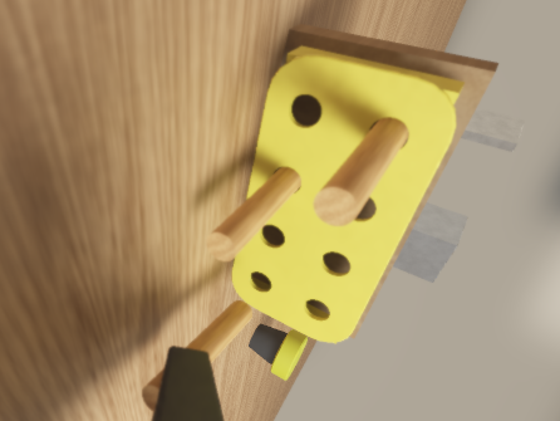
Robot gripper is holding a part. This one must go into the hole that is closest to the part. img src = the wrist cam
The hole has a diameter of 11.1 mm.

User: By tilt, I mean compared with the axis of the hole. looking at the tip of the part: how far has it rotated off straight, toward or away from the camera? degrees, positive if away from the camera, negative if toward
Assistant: +13°
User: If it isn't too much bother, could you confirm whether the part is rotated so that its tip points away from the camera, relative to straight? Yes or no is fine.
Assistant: Yes
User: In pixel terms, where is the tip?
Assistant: (241, 311)
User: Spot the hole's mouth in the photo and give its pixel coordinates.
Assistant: (260, 282)
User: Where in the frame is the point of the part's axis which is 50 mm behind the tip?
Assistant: (175, 378)
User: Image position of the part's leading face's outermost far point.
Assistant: (235, 318)
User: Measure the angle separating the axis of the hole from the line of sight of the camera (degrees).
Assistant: 46°
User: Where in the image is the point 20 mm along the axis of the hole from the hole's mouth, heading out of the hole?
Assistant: (238, 309)
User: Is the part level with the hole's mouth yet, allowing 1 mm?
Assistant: No
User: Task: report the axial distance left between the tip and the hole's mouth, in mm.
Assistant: 20.9 mm
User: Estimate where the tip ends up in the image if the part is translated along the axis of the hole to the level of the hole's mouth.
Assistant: (263, 282)
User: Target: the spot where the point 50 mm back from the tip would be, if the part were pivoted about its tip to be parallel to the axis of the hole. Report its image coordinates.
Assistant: (170, 401)
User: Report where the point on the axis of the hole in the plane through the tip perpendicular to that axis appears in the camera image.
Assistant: (237, 310)
